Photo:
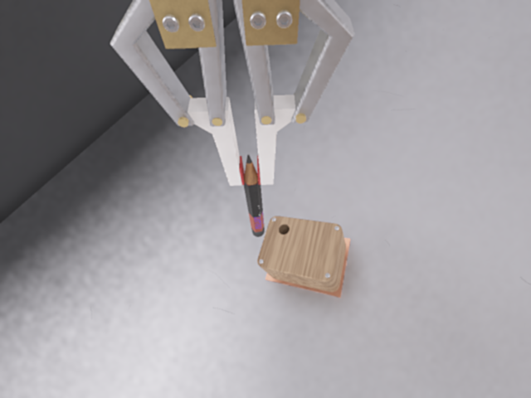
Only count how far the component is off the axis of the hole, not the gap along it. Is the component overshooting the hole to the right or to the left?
left
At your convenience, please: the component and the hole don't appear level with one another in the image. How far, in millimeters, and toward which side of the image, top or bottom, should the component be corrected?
Toward the top, 21.3 mm
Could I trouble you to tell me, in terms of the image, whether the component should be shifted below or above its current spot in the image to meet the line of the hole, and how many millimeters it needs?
Above, 21.3 mm
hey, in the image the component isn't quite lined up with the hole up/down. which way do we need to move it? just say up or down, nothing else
up
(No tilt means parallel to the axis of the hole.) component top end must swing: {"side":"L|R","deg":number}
{"side":"L","deg":16.8}
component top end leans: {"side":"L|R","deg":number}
{"side":"R","deg":16.8}
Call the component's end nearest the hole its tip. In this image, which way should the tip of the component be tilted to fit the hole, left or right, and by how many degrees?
Right, 16.8 degrees
